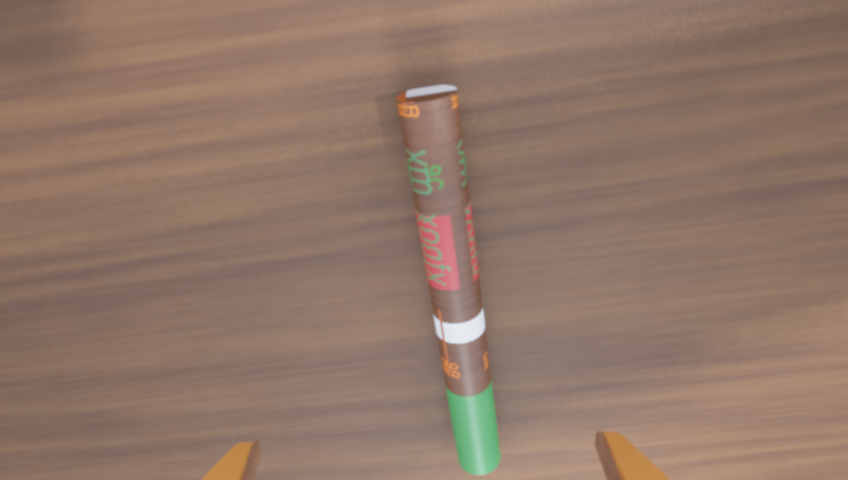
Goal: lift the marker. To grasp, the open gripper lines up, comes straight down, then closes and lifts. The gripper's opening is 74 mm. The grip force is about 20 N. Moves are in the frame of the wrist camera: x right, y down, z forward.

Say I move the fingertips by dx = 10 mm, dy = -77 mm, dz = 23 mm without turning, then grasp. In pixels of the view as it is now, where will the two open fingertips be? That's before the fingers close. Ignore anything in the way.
(326, 123) and (606, 115)

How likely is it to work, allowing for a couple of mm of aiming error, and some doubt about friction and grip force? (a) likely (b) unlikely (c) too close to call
c
